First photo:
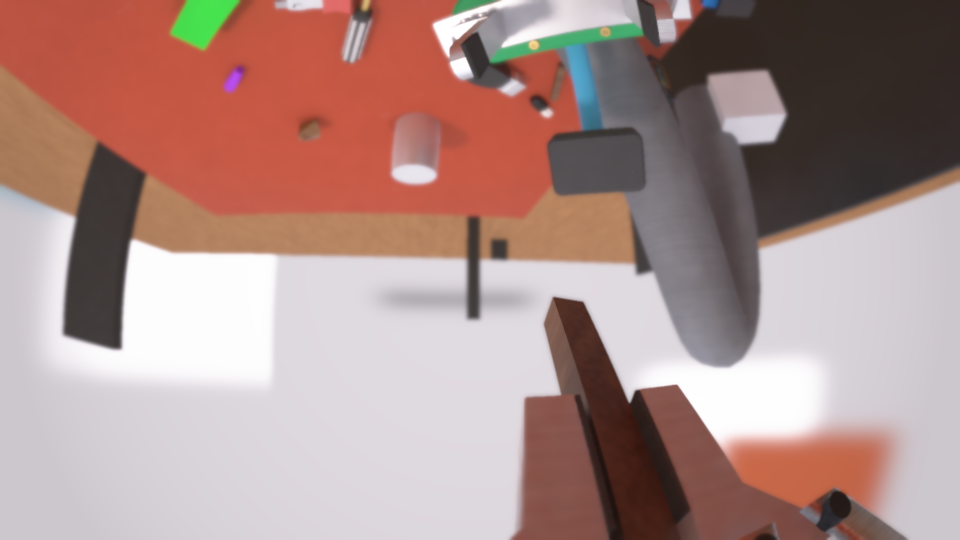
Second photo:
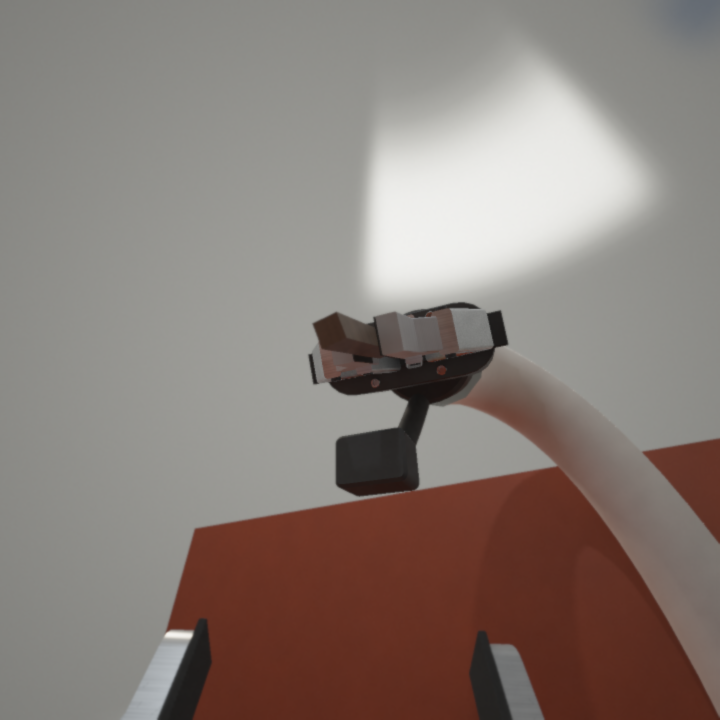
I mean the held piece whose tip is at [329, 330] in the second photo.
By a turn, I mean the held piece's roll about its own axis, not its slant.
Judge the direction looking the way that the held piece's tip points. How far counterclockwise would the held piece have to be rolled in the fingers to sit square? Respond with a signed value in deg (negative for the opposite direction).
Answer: +11.3

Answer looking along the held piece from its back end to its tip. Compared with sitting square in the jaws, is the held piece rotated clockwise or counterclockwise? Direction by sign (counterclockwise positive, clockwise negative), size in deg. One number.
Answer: -11.3

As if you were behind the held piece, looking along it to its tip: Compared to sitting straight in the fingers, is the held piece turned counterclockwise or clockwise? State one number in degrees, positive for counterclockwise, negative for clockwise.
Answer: -11.3

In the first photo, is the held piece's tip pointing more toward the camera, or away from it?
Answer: Away

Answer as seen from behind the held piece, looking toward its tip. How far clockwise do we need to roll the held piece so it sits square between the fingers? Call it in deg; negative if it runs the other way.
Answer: -11.3
